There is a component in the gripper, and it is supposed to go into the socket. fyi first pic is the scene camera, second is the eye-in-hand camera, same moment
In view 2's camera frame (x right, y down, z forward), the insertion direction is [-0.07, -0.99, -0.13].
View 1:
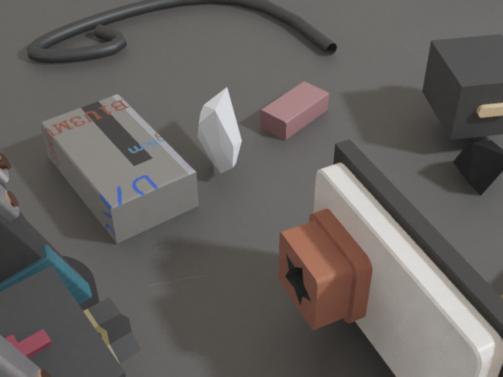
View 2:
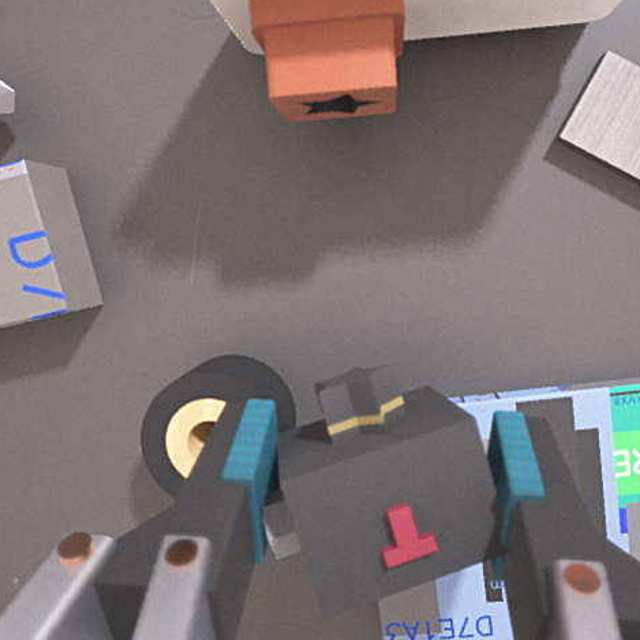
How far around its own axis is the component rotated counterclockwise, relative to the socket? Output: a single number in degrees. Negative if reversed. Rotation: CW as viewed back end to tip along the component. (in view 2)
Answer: -12

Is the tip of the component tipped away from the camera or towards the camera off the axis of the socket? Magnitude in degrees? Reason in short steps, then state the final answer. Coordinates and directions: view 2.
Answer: If it were straight, the component would be seen about 103° from end-on
It's seen about 102° from end-on
Its back end leans 103 - 102 = 1° towards the camera, so its tip points away from the camera
=> 1° away

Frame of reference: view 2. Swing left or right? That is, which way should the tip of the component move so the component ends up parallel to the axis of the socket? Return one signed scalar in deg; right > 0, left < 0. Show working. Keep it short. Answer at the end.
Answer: Tip at (349, 377)
30 mm back along its center line: (395, 529)
If it were straight, that would be at (360, 534)
The difference has a component of 34.5 px right
At about 5.36 px/mm, that's 34.5 / 5.36 = 6.4 mm
Its back end leans asin(6.4 / 30) = 12° that way, so its tip points left
=> 12

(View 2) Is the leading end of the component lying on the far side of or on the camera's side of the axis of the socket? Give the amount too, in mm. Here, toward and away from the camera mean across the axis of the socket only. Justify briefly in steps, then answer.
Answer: View 2: tip at (349, 377), socket at (336, 105)
View 1: tip at (124, 325), socket at (296, 280)
Let g be the gap along the axis, d the offset away from view 2's camera, and s the offset to the right in view 2
s ≈ -1.0 mm
In view 2 it looks 45.8 mm out along the axis: 0.98 g + 0.22 d = 45.8
In view 1 it looks -4.8 mm across the axis (down is positive): 0.54 d + 0.84 s = -4.8
Solving: g = 48.4 mm, d = -7.3 mm
=> 7.3 mm to the camera's side

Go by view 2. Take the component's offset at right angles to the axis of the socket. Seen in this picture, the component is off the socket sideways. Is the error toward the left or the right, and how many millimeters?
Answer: Toward the left, 1.0 mm

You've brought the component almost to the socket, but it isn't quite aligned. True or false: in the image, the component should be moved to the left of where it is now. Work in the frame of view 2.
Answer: False
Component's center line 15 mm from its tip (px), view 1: (69, 356)
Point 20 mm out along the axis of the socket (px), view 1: (230, 306)
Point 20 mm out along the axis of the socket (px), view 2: (344, 217)
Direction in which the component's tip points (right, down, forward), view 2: [-0.28, -0.95, -0.12]
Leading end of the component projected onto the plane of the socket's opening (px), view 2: (330, 95)
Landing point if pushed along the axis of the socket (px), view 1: (296, 261)

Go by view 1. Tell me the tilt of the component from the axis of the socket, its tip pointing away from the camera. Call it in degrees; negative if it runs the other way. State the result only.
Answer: 8

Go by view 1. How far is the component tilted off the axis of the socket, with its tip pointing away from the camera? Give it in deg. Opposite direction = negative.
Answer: 8
